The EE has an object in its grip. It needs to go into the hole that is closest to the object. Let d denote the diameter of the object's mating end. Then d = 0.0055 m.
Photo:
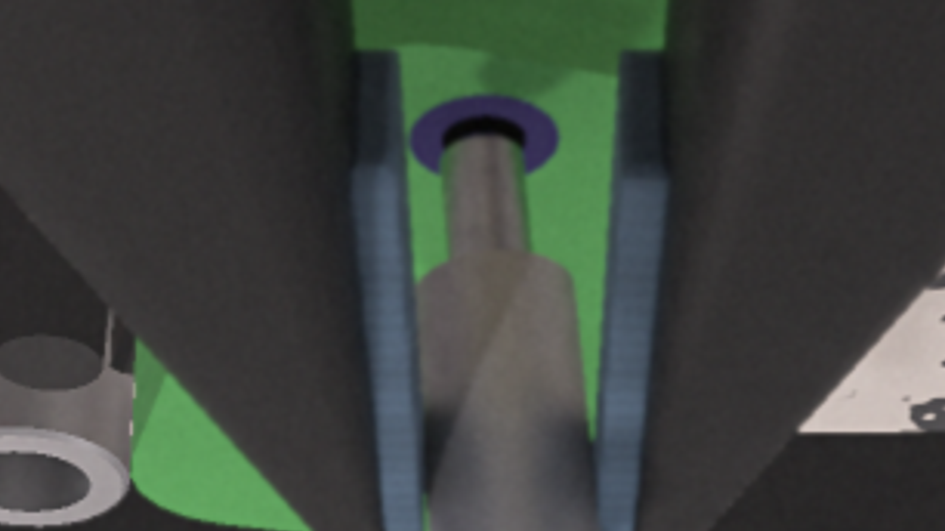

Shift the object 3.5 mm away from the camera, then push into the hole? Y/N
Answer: No. Tilt the object's rear end 3° left, pivoting on its tip. Then make that move, and slide it straight in.
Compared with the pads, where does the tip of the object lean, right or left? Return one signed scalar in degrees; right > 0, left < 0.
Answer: -4
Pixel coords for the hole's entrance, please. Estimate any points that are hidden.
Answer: (484, 139)
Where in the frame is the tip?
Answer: (481, 151)
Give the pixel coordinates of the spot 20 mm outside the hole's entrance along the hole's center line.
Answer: (491, 399)
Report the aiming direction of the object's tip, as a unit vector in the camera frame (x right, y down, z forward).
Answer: [-0.08, -0.91, 0.42]
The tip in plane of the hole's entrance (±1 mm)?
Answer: no
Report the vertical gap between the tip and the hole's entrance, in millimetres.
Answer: 3.4 mm
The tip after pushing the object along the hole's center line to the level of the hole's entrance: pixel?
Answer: (479, 108)
